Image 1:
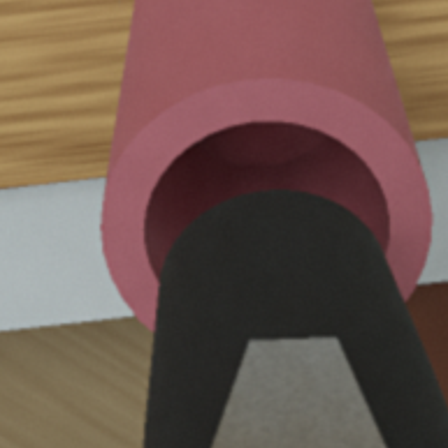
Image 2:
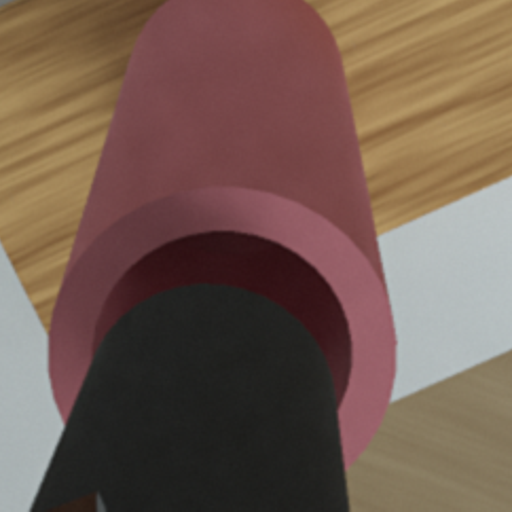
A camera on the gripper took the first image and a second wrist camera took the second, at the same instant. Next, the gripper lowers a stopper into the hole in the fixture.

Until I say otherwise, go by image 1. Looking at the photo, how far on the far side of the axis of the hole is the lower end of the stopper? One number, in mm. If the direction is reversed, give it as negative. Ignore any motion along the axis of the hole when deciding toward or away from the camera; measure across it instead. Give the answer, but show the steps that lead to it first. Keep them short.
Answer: Image 1: tip at (274, 292), hole at (267, 234)
Image 2: tip at (210, 404), hole at (222, 355)
Let g be the gap along the axis, d the offset away from image 1's camera, and s the offset to the right in image 1
s ≈ 0.3 mm
In image 1 it looks 6.1 mm out along the axis: 0.48 g + 0.88 d = 6.1
In image 2 it looks 4.2 mm out along the axis: 0.53 g - 0.77 d + 0.36 s = 4.2
Solving: g = 9.9 mm, d = 1.5 mm
Answer: +1.5

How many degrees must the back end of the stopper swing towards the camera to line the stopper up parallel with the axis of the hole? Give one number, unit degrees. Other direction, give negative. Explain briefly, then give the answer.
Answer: If it were straight, the stopper would be seen about 31° from end-on
It's seen about 33° from end-on
Its back end leans 33 - 31 = 2° further from the camera, so its tip points nearer to the camera
Answer: +2

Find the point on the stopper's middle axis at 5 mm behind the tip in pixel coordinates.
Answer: (278, 318)

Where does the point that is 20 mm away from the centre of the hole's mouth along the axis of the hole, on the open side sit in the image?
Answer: (273, 332)

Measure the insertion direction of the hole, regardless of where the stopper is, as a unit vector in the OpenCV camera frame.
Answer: [-0.04, -0.54, 0.84]

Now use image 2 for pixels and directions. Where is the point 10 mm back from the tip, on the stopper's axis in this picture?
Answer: (200, 477)

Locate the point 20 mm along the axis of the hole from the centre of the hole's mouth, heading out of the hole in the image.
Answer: (215, 492)

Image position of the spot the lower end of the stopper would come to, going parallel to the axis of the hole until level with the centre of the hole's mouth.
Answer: (213, 343)

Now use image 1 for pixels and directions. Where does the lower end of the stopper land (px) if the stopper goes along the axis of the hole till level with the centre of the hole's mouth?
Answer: (271, 246)

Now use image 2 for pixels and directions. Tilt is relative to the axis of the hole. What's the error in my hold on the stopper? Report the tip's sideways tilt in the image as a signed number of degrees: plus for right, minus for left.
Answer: 3°

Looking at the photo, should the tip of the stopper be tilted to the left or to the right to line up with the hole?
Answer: To the left.
